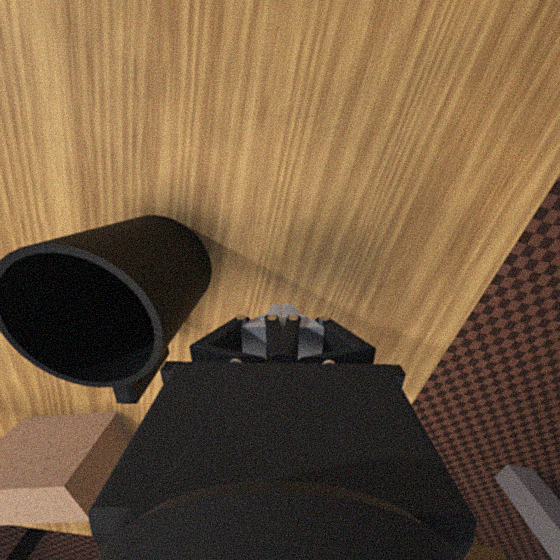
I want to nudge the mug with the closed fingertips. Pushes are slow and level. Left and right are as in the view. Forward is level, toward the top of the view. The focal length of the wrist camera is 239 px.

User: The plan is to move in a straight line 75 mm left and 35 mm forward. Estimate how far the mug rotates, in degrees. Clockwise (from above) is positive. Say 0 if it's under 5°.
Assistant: -48

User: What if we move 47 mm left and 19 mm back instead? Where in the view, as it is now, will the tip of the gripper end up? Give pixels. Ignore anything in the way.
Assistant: (206, 345)

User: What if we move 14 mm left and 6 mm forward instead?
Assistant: (257, 310)
